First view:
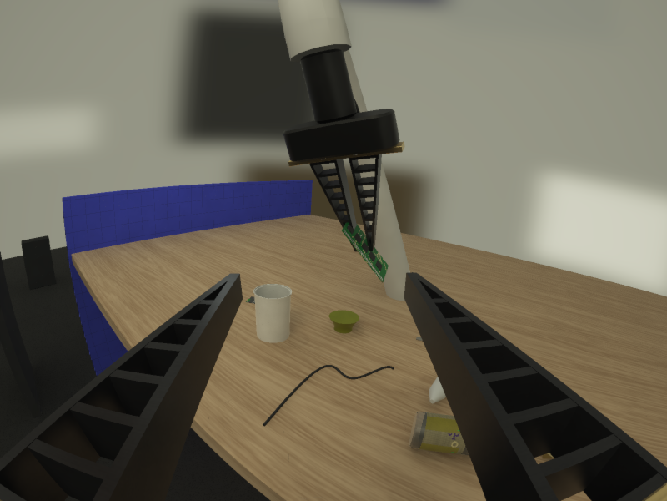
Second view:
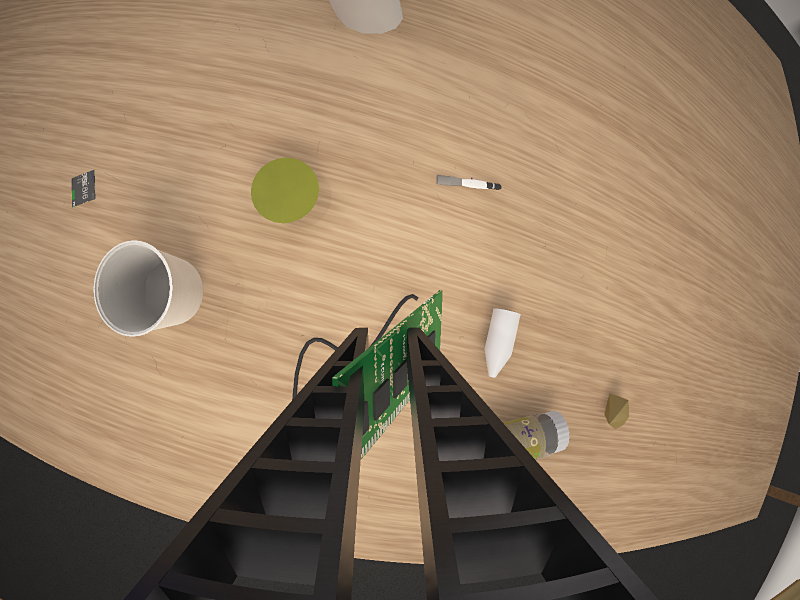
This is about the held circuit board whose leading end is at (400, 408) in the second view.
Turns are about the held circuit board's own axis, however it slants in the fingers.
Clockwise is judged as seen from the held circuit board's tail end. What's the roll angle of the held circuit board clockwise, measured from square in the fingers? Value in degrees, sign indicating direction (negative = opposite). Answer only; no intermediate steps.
26.4
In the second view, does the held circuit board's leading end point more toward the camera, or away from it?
away
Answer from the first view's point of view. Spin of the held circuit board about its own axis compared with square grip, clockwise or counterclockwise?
counterclockwise
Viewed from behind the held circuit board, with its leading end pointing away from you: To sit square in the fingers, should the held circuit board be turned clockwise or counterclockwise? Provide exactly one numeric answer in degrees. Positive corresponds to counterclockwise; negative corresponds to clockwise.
26.4
